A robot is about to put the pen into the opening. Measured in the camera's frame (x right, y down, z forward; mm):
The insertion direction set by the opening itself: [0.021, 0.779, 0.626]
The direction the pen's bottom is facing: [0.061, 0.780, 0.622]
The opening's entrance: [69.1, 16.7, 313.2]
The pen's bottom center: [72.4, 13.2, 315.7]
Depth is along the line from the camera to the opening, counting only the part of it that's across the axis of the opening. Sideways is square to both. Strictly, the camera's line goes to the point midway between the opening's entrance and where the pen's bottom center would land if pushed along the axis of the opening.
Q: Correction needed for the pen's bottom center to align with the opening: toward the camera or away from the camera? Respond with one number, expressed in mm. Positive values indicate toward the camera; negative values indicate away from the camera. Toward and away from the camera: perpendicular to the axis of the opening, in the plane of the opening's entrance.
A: 4.9
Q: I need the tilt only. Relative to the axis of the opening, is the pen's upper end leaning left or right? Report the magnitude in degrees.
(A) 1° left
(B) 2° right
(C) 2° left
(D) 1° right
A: C
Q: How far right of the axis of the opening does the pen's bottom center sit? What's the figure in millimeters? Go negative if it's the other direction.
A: 2.1
